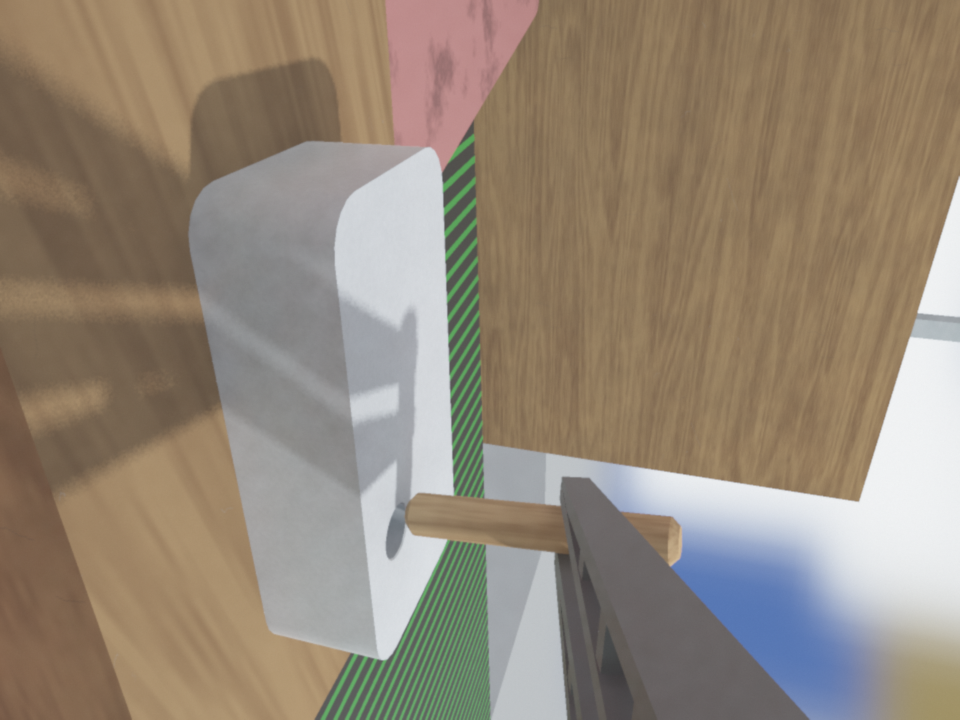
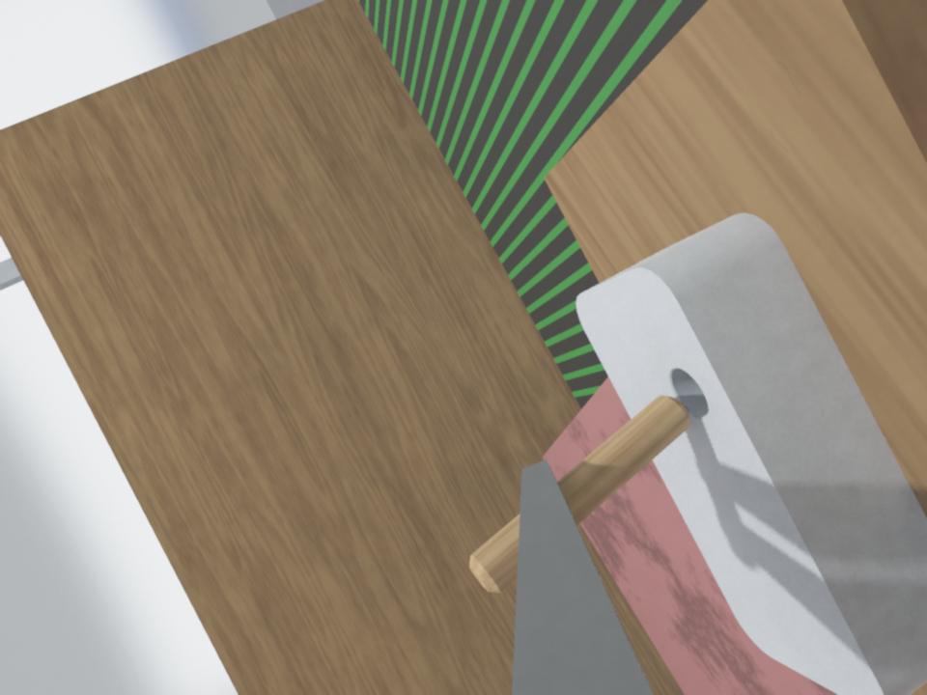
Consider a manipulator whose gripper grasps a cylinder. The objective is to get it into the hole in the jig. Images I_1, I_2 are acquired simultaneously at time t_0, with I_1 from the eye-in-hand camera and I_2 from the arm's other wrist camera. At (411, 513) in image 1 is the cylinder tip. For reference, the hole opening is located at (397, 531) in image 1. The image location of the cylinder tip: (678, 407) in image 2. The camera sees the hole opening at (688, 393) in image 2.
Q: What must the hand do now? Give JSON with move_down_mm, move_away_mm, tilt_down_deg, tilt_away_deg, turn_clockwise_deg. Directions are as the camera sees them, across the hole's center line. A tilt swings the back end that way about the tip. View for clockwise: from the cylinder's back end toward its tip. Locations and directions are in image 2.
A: {"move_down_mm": -1.2, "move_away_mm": -3.1, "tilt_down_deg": -9, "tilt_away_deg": 2, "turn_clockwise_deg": 0}
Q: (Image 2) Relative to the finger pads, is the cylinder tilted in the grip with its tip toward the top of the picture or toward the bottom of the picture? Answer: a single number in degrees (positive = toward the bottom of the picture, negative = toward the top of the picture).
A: -7.3
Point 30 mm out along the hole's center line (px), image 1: (581, 567)
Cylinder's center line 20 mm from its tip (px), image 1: (528, 525)
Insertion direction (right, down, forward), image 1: [-0.96, -0.12, 0.25]
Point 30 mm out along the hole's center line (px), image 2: (530, 486)
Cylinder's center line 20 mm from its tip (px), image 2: (589, 484)
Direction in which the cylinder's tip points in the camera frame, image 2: [0.77, -0.58, 0.26]
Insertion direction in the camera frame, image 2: [0.86, -0.46, 0.20]
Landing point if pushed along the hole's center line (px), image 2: (685, 403)
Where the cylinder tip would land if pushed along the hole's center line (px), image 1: (402, 511)
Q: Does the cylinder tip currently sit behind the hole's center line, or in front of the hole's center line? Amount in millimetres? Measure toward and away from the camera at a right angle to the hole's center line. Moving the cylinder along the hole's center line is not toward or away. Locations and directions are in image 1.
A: Behind, 0.8 mm
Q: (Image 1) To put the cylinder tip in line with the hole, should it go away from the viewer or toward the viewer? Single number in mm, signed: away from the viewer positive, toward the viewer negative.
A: -0.8
